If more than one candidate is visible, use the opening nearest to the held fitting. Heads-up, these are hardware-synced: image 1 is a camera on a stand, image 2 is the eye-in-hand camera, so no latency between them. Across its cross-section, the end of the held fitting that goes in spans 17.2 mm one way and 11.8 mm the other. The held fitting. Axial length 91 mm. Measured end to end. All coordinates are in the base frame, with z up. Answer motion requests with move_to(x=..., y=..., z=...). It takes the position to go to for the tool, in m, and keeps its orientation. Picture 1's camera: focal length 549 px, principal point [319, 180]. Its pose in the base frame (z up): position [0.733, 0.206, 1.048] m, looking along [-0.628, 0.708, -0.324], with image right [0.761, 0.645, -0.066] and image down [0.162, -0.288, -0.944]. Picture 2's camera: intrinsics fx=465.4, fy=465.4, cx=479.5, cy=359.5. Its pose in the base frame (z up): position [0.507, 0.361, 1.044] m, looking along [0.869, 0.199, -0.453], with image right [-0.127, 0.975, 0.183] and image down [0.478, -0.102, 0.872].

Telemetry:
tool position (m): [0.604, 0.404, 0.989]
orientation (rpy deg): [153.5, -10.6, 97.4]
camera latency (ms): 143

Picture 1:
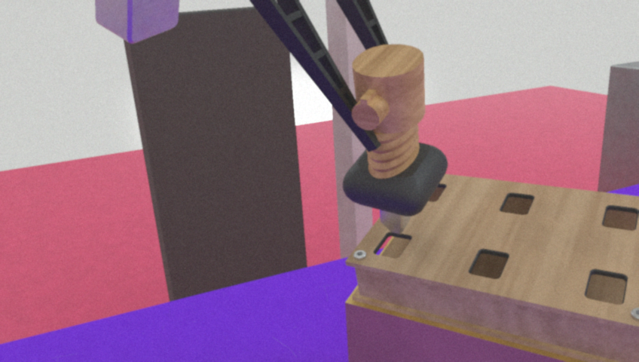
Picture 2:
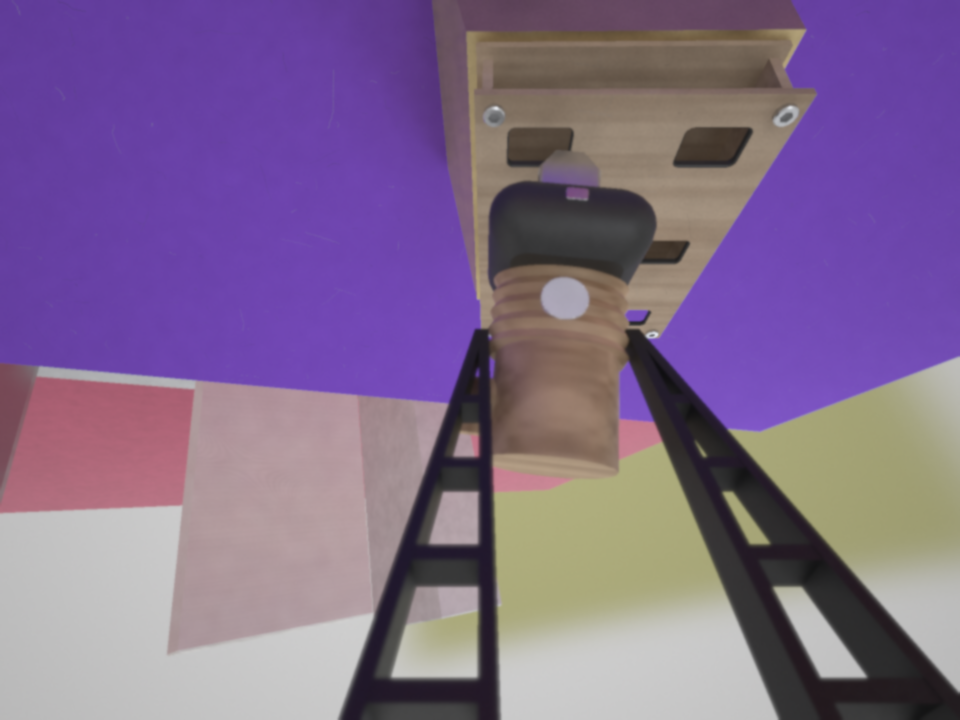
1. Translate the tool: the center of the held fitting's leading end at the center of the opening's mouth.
move_to(x=0.605, y=0.397, z=0.983)
